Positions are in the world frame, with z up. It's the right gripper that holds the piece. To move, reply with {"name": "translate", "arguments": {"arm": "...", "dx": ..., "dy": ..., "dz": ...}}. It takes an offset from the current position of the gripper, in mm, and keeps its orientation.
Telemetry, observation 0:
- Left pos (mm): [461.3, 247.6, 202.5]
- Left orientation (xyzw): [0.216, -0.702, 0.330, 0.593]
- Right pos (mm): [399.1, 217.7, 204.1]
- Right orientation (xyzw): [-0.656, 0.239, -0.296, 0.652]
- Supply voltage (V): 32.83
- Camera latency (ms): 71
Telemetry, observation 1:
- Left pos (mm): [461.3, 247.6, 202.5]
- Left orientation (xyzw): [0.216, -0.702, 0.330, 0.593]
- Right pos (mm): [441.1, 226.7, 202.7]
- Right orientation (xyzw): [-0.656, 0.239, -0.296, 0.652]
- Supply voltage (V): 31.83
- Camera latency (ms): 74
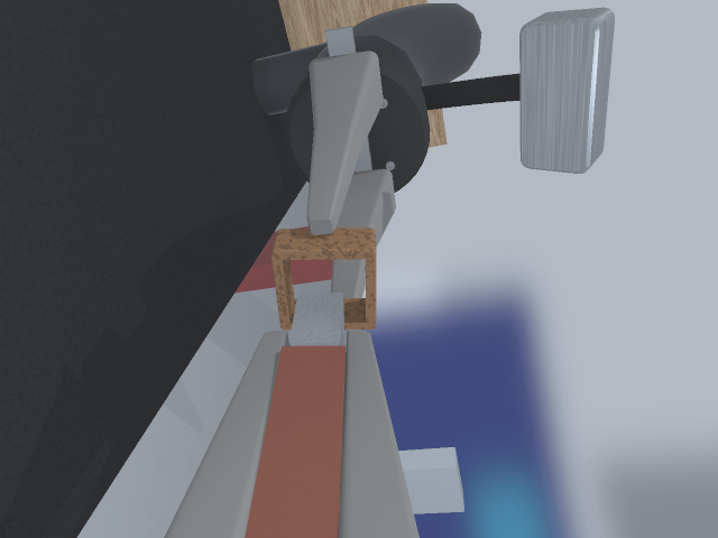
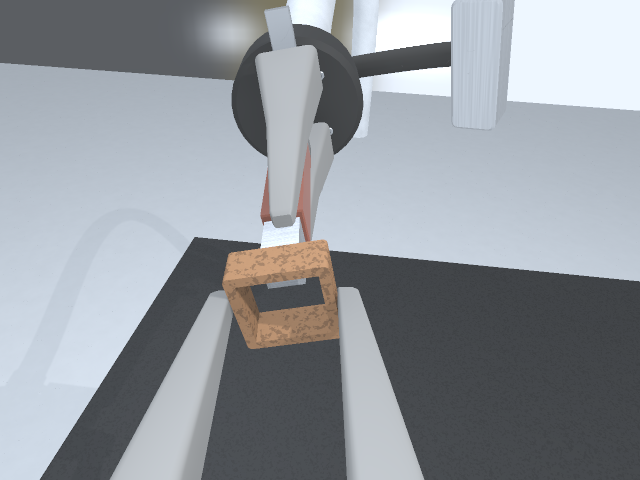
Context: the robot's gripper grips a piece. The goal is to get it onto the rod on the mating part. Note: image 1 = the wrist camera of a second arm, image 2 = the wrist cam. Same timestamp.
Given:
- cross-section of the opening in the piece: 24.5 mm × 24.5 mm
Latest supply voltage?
31.83 V
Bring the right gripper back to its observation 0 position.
{"name": "translate", "arguments": {"arm": "right", "dx": -42.0, "dy": -9.0, "dz": 1.4}}
